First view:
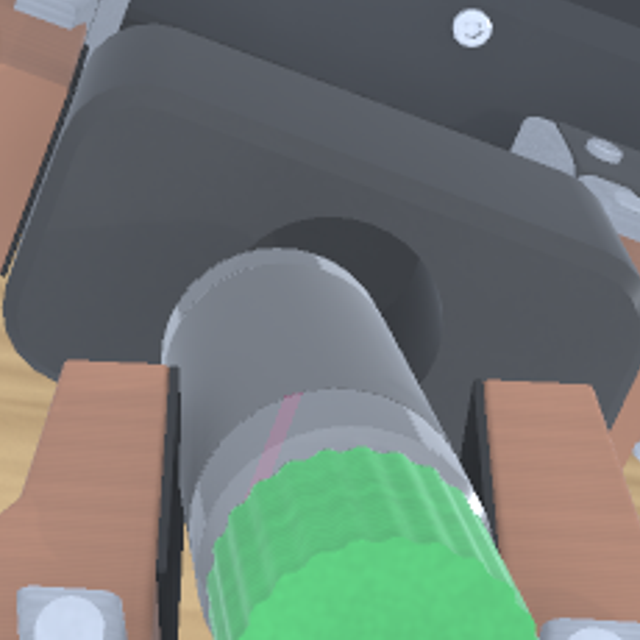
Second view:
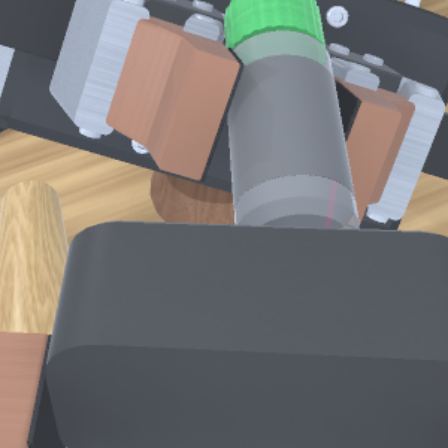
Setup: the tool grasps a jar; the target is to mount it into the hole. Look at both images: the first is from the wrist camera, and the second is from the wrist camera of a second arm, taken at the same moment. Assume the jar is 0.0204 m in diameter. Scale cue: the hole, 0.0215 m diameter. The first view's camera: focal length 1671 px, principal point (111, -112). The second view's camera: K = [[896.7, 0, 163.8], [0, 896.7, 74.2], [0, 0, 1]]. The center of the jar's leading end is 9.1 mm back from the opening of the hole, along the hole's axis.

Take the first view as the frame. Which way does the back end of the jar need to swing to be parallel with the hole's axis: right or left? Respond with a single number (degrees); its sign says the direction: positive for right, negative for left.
-7
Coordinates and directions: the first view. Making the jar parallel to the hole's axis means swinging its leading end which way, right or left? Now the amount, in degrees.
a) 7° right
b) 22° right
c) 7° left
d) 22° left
a
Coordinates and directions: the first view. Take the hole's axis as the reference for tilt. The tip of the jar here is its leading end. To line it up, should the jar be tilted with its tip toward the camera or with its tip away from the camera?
Tilt it 5° with its tip toward the camera.
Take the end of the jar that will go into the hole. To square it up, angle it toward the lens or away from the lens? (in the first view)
Toward the lens
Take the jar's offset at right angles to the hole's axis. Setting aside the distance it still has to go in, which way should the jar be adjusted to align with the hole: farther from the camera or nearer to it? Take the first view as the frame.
Farther
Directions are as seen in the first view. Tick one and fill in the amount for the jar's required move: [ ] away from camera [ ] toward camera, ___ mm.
Away from camera, 2.0 mm
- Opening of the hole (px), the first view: (330, 321)
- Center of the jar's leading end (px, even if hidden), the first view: (272, 349)
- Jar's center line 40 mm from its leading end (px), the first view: (349, 579)
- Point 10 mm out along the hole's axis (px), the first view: (335, 372)
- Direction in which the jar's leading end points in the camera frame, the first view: [-0.03, -0.11, 0.99]
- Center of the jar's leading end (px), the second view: (298, 242)
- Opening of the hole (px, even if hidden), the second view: (262, 284)
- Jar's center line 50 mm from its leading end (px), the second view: (272, 27)
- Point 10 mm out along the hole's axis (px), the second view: (262, 234)
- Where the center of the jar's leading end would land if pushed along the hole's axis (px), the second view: (300, 287)
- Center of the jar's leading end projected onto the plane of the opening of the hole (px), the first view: (270, 305)
